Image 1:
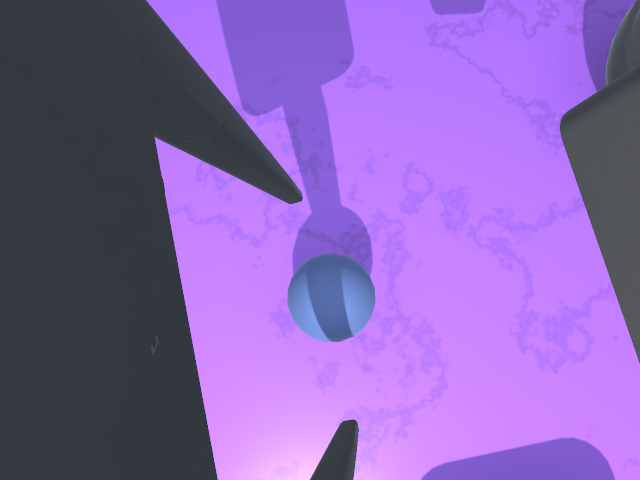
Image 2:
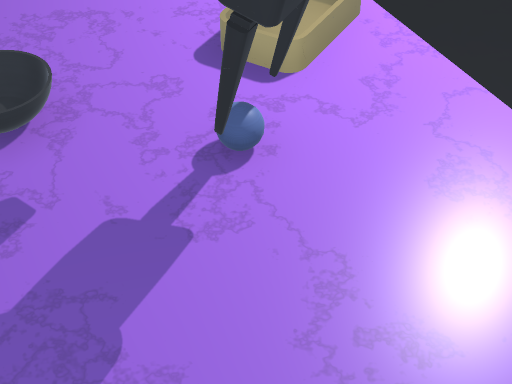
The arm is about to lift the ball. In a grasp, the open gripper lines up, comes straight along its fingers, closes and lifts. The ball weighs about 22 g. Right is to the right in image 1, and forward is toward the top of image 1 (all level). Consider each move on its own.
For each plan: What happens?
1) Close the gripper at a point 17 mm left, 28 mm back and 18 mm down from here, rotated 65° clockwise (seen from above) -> A finger hits the ball on the way in.
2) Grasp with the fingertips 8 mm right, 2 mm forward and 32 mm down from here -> It's held firmly, and lifts cleanly.
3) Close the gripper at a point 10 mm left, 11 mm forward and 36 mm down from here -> It slips out as the fingers close.
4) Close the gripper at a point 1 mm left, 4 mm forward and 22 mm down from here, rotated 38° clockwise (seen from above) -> It's held firmly, and lifts cleanly.
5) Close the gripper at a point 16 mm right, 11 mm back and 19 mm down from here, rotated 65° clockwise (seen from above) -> A finger catches its edge, and pushes it aside.
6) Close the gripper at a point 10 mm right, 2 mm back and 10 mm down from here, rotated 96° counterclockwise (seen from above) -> It slips out of the fingers as they lift.
